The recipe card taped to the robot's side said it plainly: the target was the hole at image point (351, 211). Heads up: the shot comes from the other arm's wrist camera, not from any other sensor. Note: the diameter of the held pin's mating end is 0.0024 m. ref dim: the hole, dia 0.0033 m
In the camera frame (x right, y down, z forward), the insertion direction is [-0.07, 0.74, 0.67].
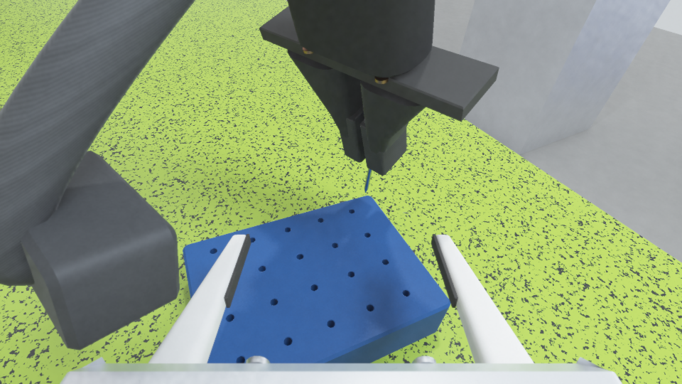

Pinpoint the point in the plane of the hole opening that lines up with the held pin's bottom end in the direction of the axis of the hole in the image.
(363, 201)
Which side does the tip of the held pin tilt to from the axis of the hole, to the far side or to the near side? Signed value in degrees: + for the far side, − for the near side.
2
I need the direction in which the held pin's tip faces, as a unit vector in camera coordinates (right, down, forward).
[-0.11, 0.72, 0.69]
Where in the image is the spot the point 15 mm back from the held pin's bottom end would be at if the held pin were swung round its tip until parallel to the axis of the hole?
(368, 172)
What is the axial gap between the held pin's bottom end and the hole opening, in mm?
7 mm
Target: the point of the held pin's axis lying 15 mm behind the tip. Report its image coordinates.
(369, 172)
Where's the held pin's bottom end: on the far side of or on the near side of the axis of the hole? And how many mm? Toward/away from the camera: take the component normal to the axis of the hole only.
Far side, 9 mm
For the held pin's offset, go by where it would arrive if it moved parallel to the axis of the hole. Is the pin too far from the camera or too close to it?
Too far from the camera, by 9 mm.
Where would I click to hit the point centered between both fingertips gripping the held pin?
(375, 152)
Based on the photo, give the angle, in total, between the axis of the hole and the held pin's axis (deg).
3 degrees
